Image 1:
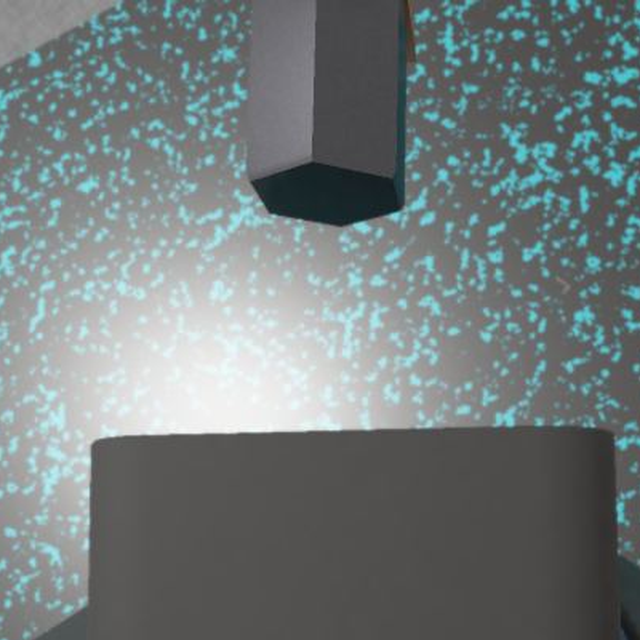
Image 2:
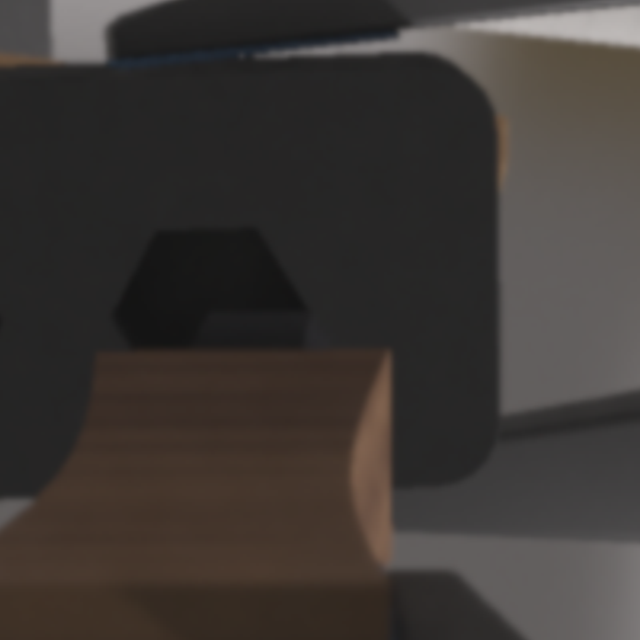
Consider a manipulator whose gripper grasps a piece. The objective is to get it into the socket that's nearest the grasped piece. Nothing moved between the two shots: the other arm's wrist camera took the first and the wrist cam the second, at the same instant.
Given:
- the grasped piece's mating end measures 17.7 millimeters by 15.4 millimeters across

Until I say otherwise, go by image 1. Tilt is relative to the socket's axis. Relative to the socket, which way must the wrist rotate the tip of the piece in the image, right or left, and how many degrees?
Right, 1.7 degrees
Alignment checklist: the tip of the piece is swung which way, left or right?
left
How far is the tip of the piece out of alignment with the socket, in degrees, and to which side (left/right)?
1.7 degrees, left
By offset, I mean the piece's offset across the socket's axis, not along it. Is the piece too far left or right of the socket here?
left
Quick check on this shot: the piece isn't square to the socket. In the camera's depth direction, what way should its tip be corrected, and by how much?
Away from the camera, 2.0°
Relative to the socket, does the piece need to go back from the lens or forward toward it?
Back from the lens, 5.8 mm.
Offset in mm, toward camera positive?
5.8 mm
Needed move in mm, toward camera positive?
-5.8 mm
